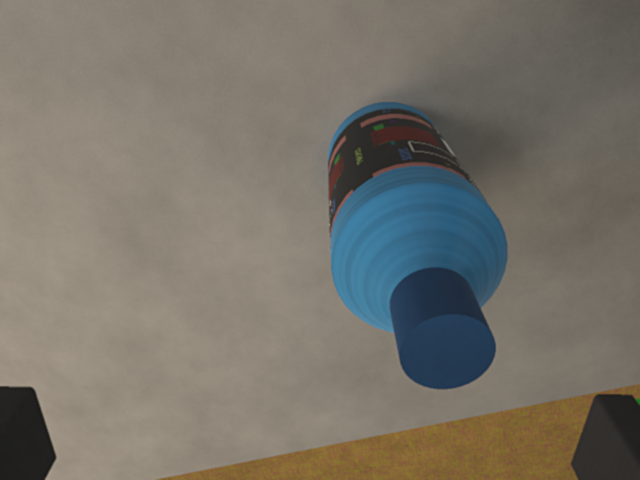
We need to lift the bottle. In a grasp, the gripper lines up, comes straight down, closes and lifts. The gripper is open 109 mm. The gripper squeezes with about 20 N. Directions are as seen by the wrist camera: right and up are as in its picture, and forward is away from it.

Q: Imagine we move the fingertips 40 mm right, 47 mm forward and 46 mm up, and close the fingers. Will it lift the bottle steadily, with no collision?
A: No.

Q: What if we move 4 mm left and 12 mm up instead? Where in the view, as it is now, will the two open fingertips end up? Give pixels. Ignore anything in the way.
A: (28, 365) and (562, 372)

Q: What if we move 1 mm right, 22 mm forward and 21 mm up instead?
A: (99, 308) and (541, 314)

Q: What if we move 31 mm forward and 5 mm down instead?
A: (108, 401) and (522, 406)
